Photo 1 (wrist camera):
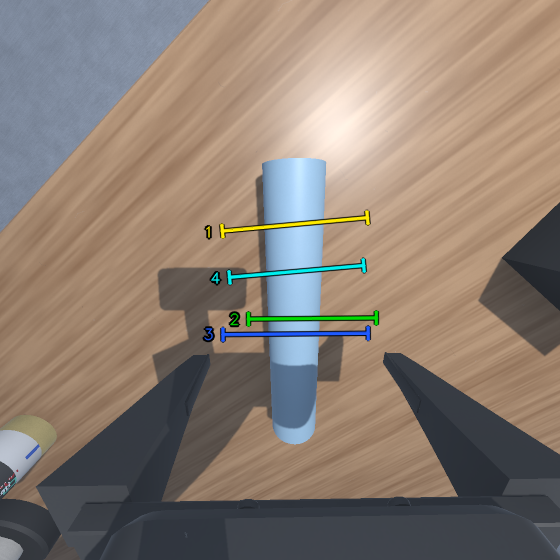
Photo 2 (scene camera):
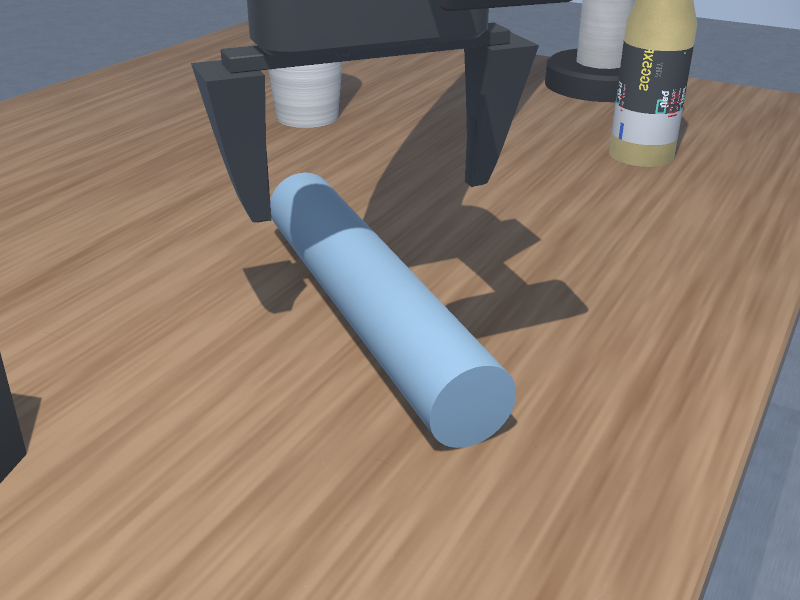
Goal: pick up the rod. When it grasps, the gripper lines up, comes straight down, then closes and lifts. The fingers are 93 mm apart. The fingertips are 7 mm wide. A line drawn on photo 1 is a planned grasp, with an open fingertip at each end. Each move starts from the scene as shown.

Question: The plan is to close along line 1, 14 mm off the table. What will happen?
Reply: It's held firmly, and lifts cleanly.

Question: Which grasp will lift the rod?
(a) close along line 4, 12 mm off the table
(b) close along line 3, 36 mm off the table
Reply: (a)

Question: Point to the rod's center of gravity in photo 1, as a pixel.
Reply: (293, 319)
